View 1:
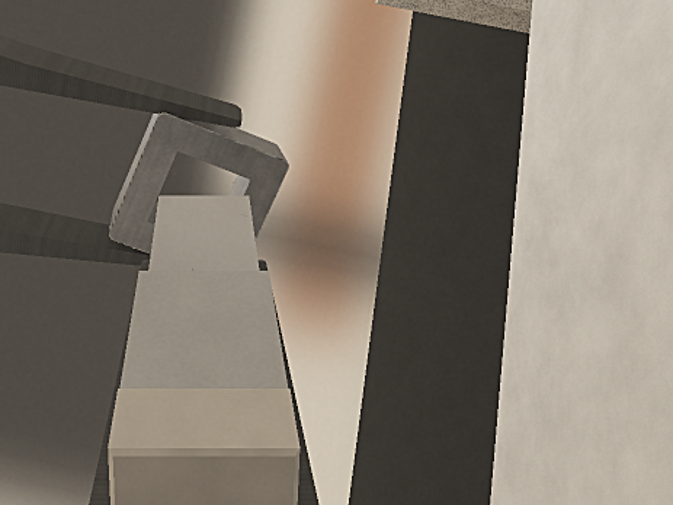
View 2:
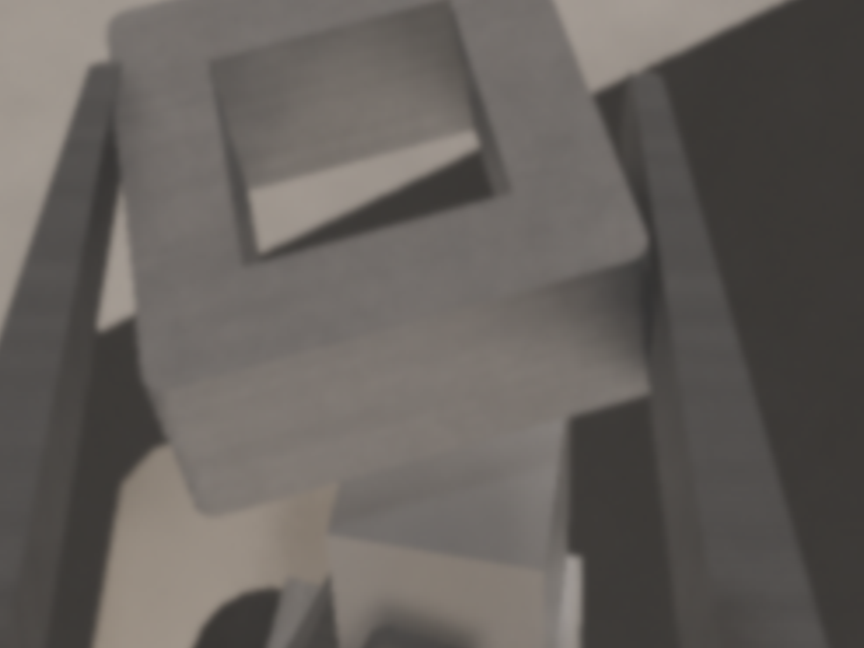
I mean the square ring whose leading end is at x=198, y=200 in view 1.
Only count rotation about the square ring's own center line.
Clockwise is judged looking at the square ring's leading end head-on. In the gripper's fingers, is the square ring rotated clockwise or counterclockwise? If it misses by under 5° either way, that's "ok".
Clockwise
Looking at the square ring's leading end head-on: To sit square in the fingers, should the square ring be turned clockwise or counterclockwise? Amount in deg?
Counterclockwise, 12°
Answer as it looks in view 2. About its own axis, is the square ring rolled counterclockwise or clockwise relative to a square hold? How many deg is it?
Counterclockwise, 12°
